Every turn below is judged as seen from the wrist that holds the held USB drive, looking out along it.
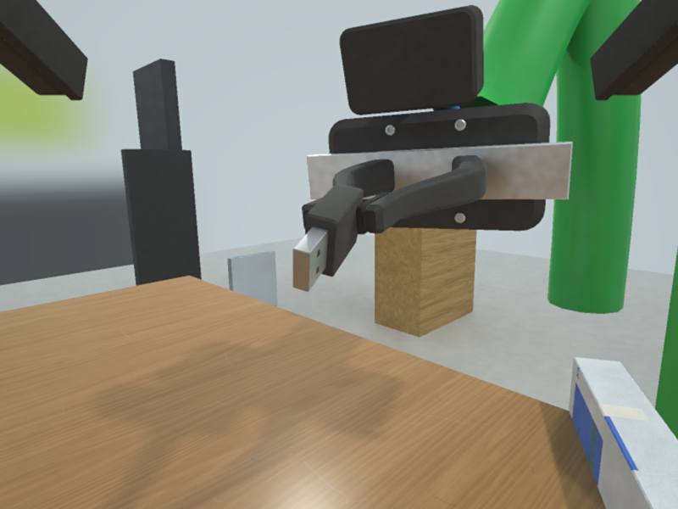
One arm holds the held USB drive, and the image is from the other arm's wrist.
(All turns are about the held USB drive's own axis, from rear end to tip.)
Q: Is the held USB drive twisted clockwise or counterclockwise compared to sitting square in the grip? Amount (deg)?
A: 15° counterclockwise
